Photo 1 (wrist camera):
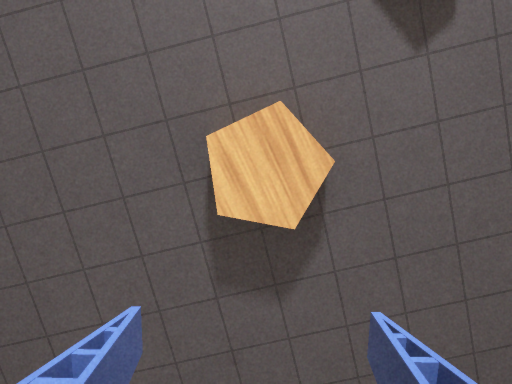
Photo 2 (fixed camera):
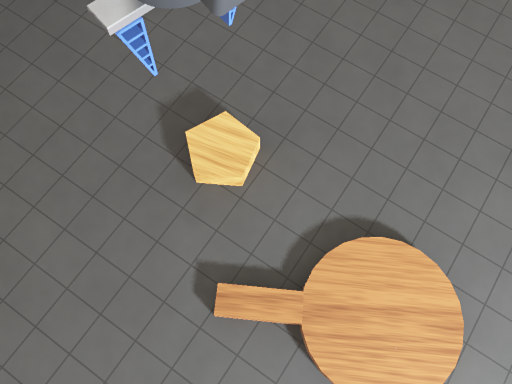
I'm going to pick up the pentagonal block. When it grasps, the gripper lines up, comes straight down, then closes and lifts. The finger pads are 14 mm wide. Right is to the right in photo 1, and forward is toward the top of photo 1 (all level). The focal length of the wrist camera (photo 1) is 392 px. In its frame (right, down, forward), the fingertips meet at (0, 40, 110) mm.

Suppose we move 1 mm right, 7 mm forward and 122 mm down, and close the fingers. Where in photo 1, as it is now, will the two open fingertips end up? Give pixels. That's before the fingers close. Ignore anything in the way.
(205, 207) and (314, 209)

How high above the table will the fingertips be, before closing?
8 mm

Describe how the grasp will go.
It's held firmly, and lifts cleanly.

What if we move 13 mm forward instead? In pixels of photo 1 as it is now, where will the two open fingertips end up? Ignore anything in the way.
(139, 285) and (371, 290)

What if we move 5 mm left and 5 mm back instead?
(127, 346) and (351, 351)
